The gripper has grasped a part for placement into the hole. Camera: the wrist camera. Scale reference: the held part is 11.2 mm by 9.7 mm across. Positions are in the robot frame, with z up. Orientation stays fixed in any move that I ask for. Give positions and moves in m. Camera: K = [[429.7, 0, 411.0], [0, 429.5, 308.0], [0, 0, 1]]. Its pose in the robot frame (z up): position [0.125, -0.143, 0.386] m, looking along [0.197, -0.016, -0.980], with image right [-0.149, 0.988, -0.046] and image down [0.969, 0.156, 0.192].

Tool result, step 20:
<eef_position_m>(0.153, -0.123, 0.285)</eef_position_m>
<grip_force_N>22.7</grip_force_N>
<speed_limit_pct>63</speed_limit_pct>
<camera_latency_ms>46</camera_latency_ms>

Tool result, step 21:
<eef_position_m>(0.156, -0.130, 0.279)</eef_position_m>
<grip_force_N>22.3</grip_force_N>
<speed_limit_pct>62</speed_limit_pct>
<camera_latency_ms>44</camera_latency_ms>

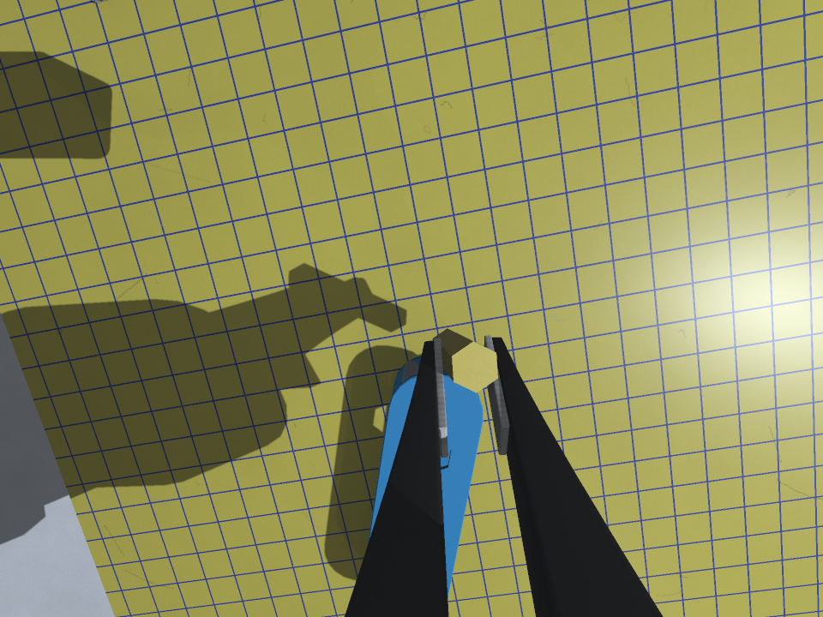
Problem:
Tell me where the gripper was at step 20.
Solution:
(0.153, -0.123, 0.285)

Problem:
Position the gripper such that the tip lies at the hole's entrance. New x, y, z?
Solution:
(0.194, -0.129, 0.277)
